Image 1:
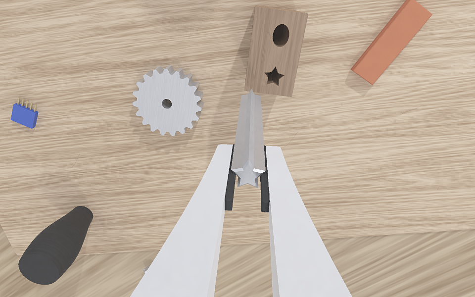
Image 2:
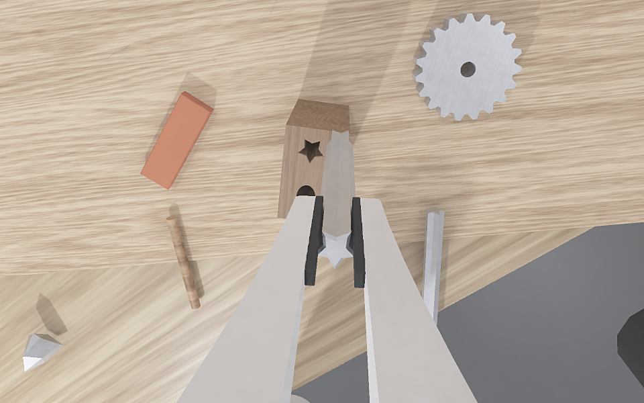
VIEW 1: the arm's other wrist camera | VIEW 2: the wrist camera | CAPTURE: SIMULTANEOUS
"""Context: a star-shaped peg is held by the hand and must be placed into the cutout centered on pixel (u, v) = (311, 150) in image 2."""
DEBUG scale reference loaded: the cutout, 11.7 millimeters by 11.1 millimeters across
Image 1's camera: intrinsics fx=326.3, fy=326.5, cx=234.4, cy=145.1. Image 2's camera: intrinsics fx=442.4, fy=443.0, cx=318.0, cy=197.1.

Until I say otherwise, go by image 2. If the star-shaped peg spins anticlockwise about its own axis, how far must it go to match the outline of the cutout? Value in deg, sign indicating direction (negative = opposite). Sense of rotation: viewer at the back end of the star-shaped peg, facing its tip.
-6

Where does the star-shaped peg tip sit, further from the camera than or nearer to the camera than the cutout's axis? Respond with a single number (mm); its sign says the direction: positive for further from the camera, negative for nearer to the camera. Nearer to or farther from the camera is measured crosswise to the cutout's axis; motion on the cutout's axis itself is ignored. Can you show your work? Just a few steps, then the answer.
Image 2: tip at (340, 140), cutout at (311, 150)
Image 1: tip at (251, 98), cutout at (273, 77)
Let g be the gap along the axis, d the offset away from image 2's camera, and s the offset to the right in image 2
s ≈ 12.1 mm
In image 2 it looks -7.0 mm out along the axis: 0.32 g + 0.94 d - 0.09 s = -7.0
In image 1 it looks 8.1 mm out along the axis: 0.22 g - 0.89 d - 0.39 s = 8.1
Solving: g = 13.8 mm, d = -11.0 mm
Final answer: -11.0

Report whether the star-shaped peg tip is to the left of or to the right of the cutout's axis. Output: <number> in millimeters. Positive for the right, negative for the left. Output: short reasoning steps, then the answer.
Tip at (340, 140), cutout at (311, 150)
Gap along the axis ≈ 13.9 mm
Pushed straight in, it lands at (340, 131)
Its miss has a component of 26.2 px to the right
Scale that way ≈ 2.16 px/mm
Offset = 26.2 / 2.16 = 12.1 mm
Final answer: 12.1

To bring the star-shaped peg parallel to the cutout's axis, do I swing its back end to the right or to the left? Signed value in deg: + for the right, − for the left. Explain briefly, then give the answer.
Tip at (340, 140)
50 mm back along its center line: (338, 184)
If it were straight, that would be at (338, 184)
The difference has a component of 0.0 px to the right
At about 3.07 px/mm, that's 0.0 / 3.07 = 0.0 mm
Its back end leans asin(0.0 / 50) = 0° that way
Final answer: 0
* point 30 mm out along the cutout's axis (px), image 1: (276, 89)
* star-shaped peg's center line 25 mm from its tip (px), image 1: (250, 111)
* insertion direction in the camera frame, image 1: [0.06, -0.41, 0.91]
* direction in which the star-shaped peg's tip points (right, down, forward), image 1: [0.06, -0.41, 0.91]
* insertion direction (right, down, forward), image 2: [0.06, -0.41, 0.91]
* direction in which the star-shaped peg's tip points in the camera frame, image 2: [0.06, -0.41, 0.91]
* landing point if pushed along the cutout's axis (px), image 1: (251, 92)
